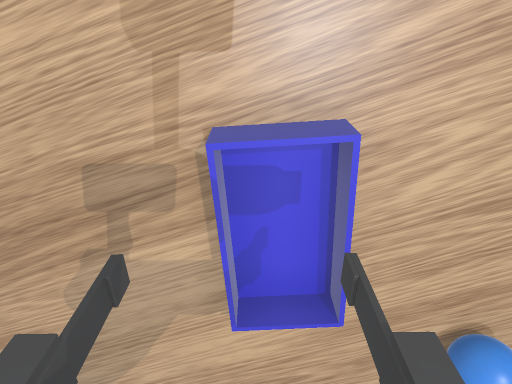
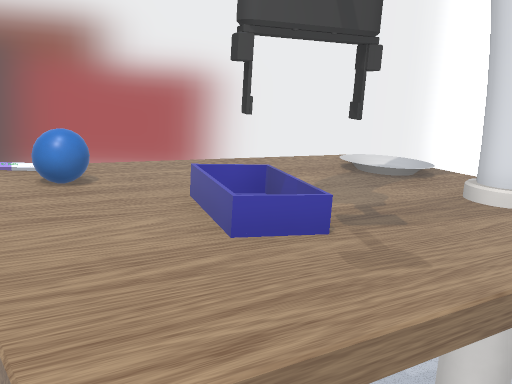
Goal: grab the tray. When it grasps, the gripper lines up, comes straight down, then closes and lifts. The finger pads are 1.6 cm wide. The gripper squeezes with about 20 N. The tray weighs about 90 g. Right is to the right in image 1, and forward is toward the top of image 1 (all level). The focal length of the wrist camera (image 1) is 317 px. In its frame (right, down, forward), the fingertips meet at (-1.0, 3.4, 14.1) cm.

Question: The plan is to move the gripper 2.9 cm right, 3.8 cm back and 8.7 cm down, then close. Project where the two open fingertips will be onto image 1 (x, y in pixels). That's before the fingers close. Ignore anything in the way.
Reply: (217, 229) and (346, 228)

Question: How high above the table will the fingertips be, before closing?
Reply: 0.9 cm

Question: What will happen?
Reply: It's held firmly, and lifts cleanly.

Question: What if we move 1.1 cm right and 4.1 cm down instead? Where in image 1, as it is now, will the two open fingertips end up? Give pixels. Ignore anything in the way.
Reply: (172, 219) and (343, 218)

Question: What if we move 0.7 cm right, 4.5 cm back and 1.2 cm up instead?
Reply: (149, 357) and (350, 356)
